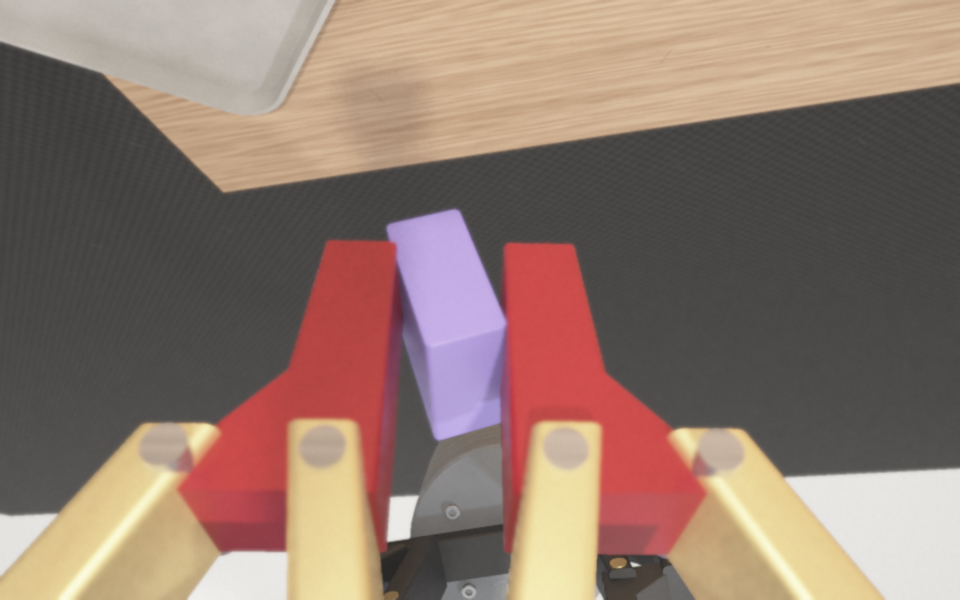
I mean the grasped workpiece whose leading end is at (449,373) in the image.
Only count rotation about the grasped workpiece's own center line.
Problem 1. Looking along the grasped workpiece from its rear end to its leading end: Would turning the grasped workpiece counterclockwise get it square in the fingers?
no
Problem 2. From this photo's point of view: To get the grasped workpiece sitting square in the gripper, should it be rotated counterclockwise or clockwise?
clockwise
